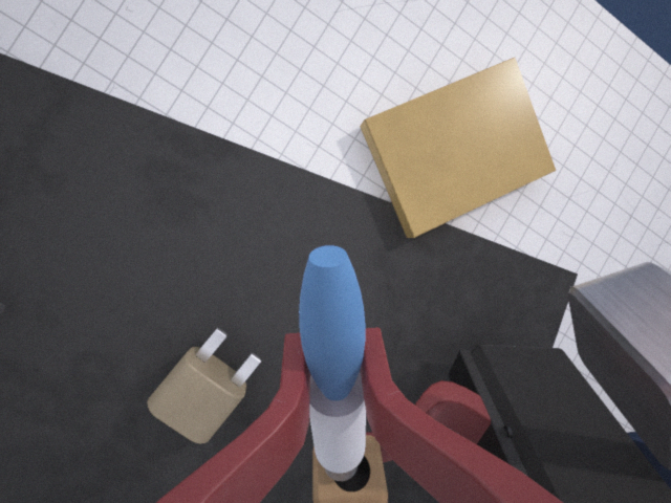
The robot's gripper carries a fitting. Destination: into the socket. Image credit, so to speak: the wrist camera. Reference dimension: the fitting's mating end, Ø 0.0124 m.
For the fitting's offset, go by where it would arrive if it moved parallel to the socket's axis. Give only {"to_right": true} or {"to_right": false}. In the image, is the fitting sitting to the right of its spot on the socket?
{"to_right": false}
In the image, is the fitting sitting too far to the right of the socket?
No
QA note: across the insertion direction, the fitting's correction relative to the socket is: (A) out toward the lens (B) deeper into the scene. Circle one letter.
A
